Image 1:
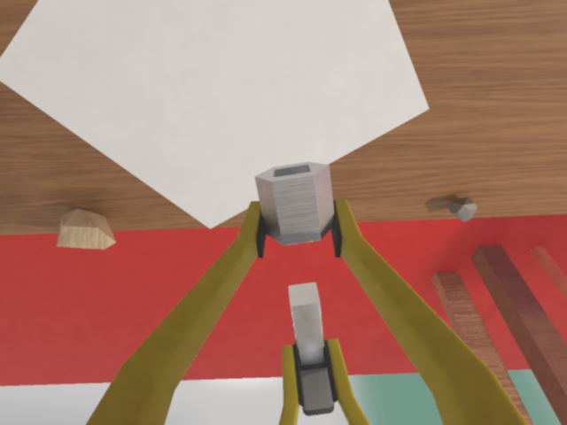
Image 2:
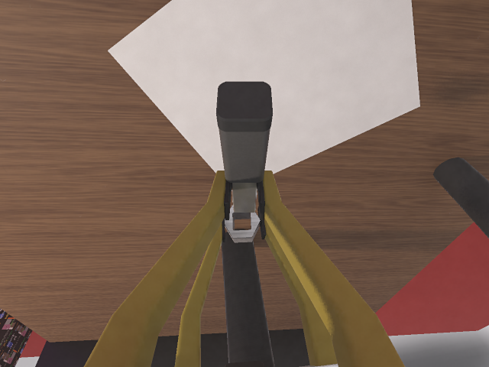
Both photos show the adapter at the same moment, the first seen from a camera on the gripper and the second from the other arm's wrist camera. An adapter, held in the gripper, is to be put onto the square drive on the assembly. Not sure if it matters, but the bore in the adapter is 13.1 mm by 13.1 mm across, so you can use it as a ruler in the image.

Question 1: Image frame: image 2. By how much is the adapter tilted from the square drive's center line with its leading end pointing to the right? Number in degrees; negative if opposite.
-1
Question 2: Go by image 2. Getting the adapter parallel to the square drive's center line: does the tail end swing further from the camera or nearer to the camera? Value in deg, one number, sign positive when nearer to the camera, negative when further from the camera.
8
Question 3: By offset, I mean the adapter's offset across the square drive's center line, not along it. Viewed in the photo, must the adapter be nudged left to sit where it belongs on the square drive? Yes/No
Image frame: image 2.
No
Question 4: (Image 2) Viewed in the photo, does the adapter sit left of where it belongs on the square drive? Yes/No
Yes
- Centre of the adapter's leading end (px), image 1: (300, 229)
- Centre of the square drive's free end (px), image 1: (303, 293)
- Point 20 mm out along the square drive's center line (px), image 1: (298, 257)
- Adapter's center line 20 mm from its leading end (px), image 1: (292, 180)
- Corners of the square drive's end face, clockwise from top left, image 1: (288, 285), (315, 282), (320, 302), (290, 306)
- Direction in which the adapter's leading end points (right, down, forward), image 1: [0.15, 0.93, 0.34]
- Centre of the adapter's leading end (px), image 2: (241, 221)
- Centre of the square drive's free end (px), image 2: (244, 202)
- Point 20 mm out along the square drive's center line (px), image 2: (244, 215)
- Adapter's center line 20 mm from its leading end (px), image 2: (242, 226)
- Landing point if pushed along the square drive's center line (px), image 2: (241, 201)
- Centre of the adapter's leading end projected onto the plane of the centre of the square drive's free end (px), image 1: (307, 292)
